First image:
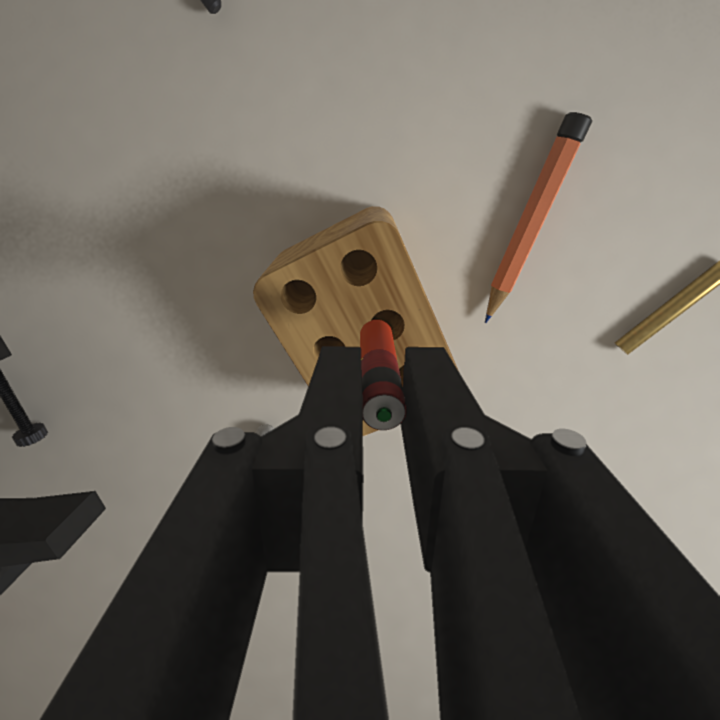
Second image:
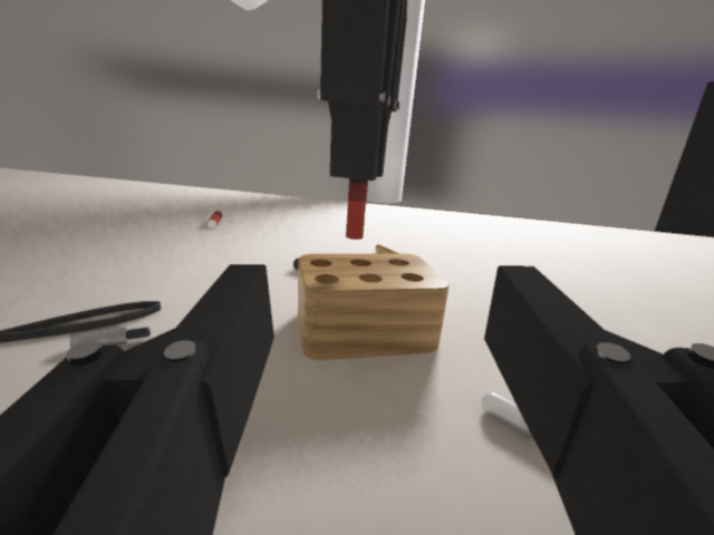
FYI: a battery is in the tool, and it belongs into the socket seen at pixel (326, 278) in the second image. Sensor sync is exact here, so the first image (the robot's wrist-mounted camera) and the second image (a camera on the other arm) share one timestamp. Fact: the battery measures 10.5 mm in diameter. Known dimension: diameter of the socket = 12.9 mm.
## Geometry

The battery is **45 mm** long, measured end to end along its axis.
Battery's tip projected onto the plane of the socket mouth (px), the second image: (352, 264)
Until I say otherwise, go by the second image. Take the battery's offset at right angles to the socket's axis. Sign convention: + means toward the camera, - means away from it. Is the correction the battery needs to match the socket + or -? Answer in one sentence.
The correction is +.
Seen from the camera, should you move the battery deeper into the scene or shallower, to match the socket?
Shallower
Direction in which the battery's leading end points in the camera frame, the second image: [-0.08, 0.94, 0.34]
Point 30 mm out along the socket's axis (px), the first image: (283, 330)
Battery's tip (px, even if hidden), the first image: (375, 334)
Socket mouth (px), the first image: (298, 297)
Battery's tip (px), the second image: (354, 237)
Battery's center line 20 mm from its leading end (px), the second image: (356, 202)
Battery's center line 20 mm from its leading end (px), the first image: (378, 363)
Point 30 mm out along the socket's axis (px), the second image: (329, 223)
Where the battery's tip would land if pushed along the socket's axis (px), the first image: (374, 315)
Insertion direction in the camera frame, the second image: [-0.07, 0.93, 0.35]
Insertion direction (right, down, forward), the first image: [0.02, -0.44, 0.90]
